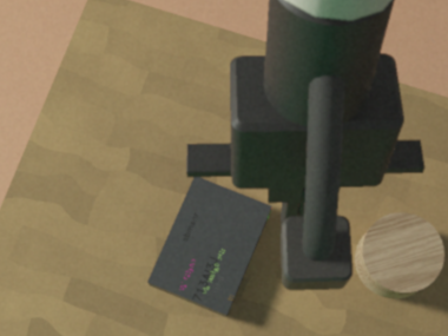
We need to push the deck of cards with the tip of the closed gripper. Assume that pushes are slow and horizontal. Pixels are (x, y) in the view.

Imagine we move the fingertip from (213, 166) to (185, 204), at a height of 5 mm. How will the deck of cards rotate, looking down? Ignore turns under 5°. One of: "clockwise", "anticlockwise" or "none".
anticlockwise
